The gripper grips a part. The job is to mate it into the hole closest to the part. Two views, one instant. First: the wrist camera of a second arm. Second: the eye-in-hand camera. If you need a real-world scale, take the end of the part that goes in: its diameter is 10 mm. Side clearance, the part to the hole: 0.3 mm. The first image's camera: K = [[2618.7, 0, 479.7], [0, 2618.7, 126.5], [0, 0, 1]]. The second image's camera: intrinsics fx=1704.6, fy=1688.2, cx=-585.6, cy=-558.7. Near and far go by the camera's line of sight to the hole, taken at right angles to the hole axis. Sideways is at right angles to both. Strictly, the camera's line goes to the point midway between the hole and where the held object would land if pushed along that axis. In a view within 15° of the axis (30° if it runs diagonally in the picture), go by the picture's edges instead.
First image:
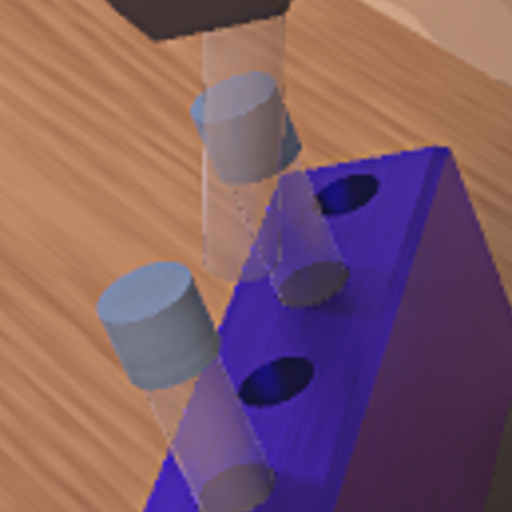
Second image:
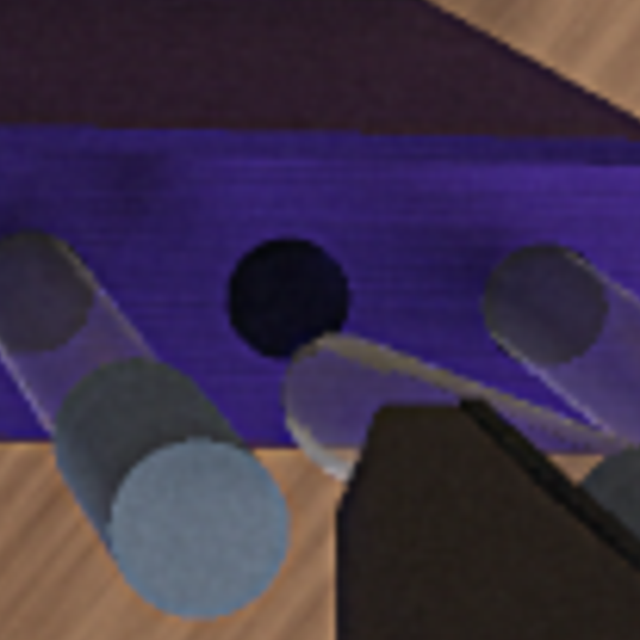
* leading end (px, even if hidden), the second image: (349, 406)
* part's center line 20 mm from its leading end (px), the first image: (243, 126)
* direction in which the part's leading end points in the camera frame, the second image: [0.13, 0.34, 0.93]
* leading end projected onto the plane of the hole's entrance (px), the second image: (243, 296)
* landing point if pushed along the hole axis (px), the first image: (284, 363)
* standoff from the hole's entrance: 16 mm
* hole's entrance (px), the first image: (276, 381)
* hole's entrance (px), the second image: (287, 299)
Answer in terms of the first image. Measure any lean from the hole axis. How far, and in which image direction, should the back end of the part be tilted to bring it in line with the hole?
22° to the left
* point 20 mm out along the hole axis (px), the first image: (222, 260)
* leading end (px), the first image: (240, 265)
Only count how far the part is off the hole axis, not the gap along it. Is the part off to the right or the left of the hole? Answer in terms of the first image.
It's off to the right.
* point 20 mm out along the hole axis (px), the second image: (427, 437)
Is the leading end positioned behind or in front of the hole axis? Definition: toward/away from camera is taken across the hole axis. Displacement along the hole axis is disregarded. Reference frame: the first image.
behind
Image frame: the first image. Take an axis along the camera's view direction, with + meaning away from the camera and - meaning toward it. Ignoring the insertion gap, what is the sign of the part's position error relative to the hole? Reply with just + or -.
+
